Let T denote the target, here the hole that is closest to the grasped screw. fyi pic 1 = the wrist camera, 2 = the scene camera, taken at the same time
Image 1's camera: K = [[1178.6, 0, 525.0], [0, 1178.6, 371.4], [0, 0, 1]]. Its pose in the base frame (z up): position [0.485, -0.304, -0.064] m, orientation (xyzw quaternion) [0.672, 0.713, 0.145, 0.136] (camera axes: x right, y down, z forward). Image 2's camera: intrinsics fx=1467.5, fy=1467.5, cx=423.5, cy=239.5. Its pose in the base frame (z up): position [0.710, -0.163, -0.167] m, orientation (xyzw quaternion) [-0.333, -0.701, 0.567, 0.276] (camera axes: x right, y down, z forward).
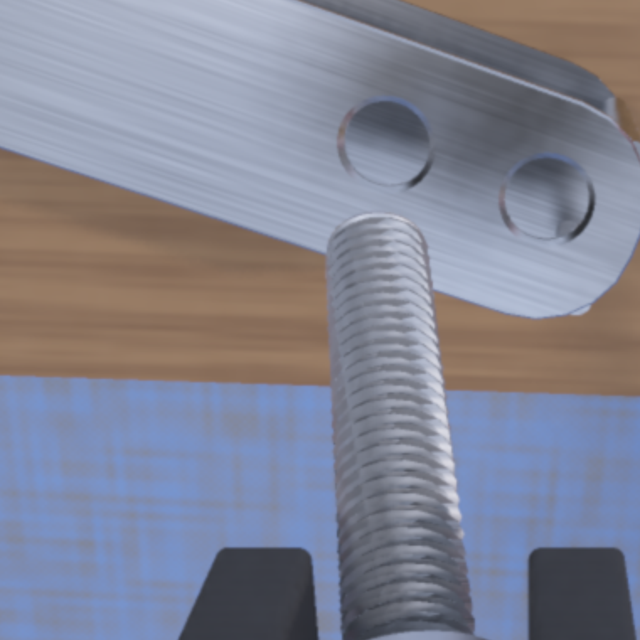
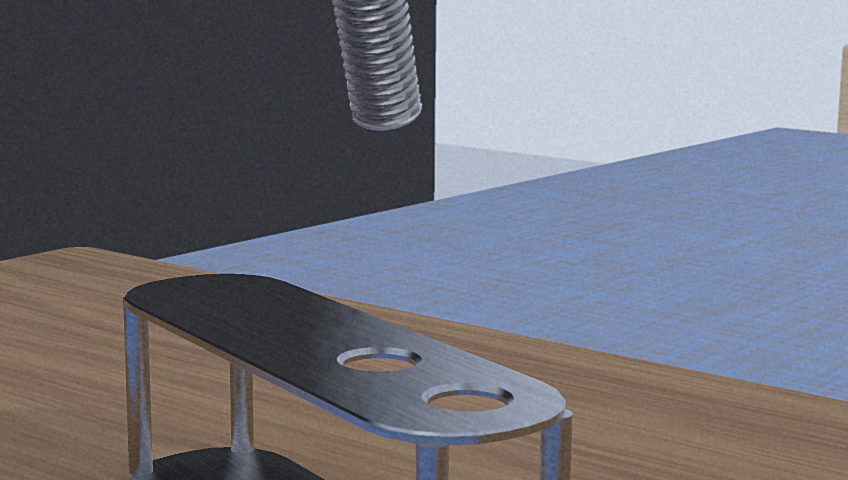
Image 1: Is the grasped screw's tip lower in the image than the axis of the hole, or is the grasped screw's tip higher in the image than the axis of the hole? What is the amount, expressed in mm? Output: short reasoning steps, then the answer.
Tip at (376, 248), hole at (386, 145)
Gap along the axis ≈ 43.4 mm
Pushed straight in, it lands at (410, 163)
Its miss has a component of 18.1 px toward the bottom of the picture
Scale that way ≈ 6.63 px/mm
Offset = 18.1 / 6.63 = 2.7 mm
Answer: Lower, 2.7 mm

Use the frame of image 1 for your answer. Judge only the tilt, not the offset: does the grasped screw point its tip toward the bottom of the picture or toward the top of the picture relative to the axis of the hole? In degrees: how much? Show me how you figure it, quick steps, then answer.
Tip at (376, 248)
50 mm back along its center line: (407, 621)
If it were straight, that would be at (301, 437)
The difference has a component of 213.9 px toward the bottom of the picture
At about 10.52 px/mm, that's 213.9 / 10.52 = 20.3 mm
Its back end leans asin(20.3 / 50) = 24° that way, so its tip points toward the top of the picture
Answer: Up, 24°

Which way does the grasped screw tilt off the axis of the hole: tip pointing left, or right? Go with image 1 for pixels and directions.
Left
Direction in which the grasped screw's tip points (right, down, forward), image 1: [-0.14, -0.73, 0.67]
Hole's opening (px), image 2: (379, 358)
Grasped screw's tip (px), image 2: (386, 112)
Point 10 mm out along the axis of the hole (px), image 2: (379, 303)
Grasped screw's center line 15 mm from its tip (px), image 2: (374, 32)
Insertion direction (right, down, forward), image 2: [-0.01, 0.98, 0.20]
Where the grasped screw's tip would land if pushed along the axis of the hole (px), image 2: (386, 366)
